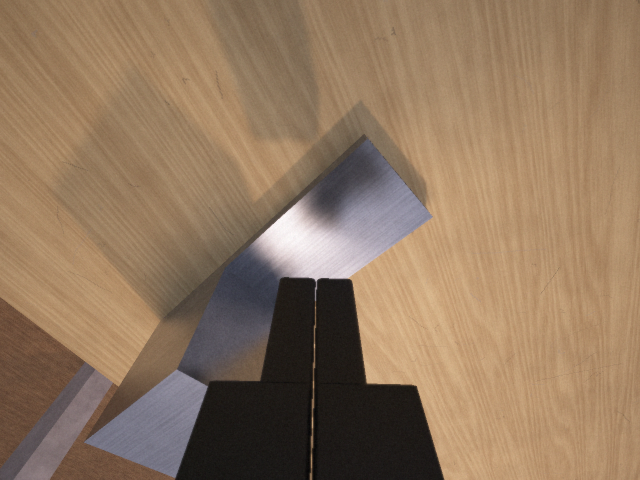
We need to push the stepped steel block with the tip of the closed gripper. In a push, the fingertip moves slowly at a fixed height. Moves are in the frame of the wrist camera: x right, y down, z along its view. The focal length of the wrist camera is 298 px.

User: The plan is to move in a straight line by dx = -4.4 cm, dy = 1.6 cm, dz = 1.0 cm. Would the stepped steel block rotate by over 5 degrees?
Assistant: Yes.
